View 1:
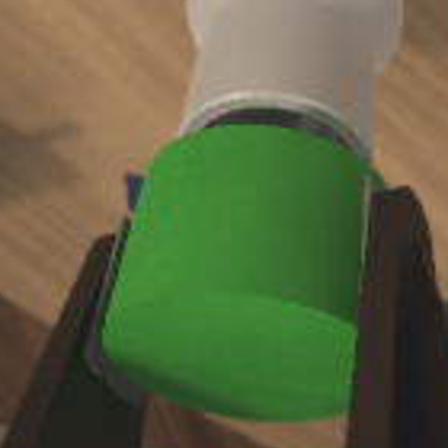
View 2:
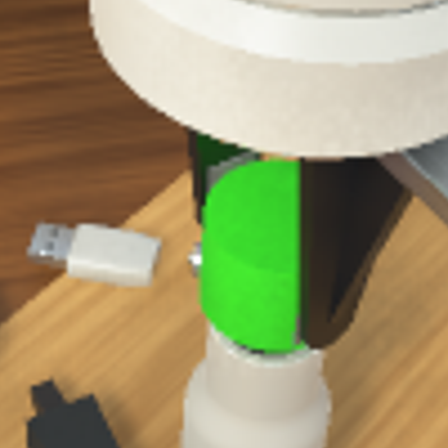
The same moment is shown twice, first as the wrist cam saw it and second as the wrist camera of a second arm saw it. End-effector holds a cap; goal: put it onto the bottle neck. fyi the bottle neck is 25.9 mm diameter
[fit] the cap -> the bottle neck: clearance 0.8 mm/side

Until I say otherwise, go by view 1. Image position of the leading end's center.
(267, 204)
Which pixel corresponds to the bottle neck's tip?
(273, 161)
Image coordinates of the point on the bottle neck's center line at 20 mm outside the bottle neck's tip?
(257, 284)
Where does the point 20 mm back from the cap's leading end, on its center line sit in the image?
(250, 336)
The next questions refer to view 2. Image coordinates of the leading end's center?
(272, 294)
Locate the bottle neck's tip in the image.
(269, 317)
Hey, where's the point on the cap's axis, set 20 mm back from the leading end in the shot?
(281, 228)
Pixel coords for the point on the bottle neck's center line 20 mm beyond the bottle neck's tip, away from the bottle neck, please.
(278, 254)
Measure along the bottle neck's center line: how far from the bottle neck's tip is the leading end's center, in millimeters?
7.5 mm
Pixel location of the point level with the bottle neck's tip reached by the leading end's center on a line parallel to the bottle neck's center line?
(269, 317)
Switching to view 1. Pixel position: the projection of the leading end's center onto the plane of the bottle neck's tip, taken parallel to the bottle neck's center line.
(273, 161)
